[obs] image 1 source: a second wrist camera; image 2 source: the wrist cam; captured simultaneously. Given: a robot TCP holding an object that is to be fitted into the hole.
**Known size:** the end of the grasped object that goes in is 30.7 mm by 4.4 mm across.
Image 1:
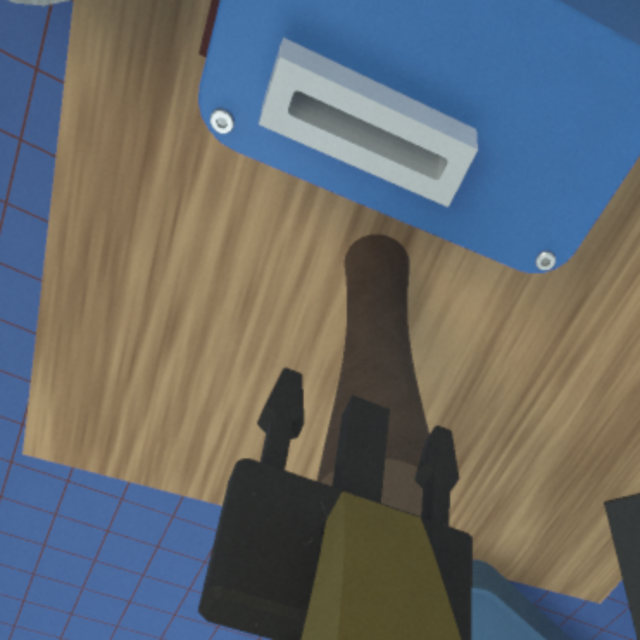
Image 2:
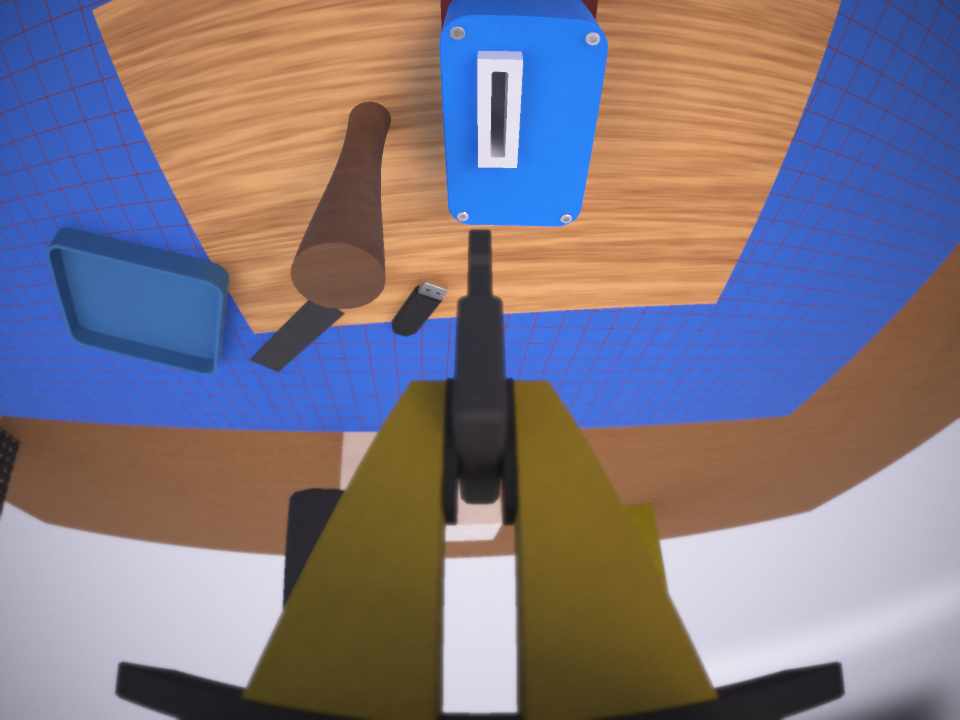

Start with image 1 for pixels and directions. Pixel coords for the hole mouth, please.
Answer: [369, 137]

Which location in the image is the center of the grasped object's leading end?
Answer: [366, 409]

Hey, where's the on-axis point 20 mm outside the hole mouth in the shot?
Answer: [366, 197]

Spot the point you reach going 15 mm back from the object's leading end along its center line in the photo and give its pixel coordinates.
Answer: [357, 480]

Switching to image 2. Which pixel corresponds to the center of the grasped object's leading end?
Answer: [480, 280]

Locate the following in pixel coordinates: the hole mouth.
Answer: [498, 116]

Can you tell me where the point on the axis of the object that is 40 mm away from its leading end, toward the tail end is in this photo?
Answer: [480, 451]

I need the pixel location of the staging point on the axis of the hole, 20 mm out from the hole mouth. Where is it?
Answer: [500, 149]

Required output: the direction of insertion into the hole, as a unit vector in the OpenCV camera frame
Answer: [0.01, -0.83, 0.55]

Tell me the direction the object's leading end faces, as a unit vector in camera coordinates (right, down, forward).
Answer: [0.00, -0.80, 0.60]

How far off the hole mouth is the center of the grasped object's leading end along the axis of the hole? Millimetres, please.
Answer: 67.3 mm

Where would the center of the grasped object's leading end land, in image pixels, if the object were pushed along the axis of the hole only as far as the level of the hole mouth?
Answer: [482, 126]

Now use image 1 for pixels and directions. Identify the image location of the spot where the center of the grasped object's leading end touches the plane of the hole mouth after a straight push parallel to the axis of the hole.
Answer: [377, 167]

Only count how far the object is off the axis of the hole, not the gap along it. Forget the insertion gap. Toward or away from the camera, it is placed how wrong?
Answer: Too far away from the camera

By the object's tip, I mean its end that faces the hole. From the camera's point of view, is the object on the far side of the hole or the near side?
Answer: The far side

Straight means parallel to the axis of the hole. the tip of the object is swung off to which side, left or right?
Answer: right

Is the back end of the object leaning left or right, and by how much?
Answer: Left, 3°

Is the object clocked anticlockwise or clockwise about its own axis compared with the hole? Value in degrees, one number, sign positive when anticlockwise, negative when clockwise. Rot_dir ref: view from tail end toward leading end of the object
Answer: 0

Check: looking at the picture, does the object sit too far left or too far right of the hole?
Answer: Too far right
